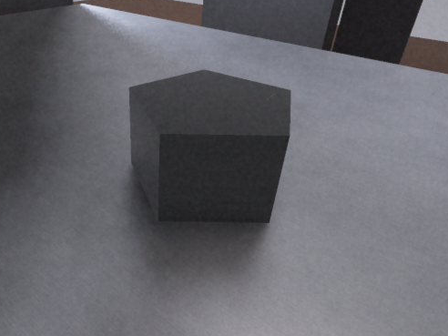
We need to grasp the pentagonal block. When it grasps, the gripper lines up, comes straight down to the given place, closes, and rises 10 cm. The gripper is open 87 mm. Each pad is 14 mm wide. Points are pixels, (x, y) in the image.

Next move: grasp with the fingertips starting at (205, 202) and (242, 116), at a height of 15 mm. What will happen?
It's held firmly, and lifts cleanly.
